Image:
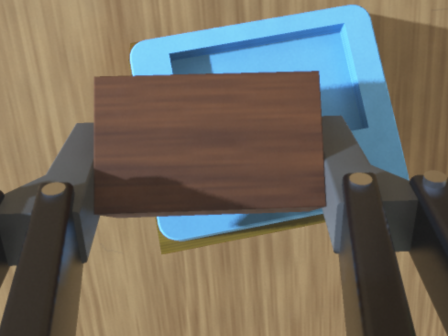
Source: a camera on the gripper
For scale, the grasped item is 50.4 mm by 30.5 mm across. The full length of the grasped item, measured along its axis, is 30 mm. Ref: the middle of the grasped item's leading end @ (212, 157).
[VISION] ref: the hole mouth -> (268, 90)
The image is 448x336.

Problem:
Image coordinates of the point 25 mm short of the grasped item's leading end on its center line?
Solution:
(209, 144)
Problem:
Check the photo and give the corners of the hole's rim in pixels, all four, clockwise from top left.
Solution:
(168, 53), (344, 22), (368, 127), (188, 161)
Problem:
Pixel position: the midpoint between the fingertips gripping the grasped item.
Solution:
(211, 141)
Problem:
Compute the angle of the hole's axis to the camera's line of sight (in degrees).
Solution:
15 degrees
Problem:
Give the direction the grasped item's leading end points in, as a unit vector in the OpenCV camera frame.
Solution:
[-0.03, 0.15, 0.99]
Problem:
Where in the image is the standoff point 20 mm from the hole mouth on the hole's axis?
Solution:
(274, 69)
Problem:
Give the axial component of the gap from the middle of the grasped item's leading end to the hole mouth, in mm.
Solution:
4.3 mm
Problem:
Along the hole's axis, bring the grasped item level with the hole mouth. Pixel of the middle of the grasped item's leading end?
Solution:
(212, 160)
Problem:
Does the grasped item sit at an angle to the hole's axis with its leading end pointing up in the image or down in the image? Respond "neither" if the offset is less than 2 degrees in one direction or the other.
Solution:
neither
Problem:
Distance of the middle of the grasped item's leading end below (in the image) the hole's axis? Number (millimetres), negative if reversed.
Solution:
19.9
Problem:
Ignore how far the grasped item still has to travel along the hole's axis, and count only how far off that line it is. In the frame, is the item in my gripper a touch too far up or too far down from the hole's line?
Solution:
down
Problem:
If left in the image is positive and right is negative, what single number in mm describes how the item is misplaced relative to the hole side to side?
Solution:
+15.6 mm
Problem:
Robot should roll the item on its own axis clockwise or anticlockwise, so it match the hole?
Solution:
anticlockwise
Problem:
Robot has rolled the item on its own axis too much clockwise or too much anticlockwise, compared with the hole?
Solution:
clockwise
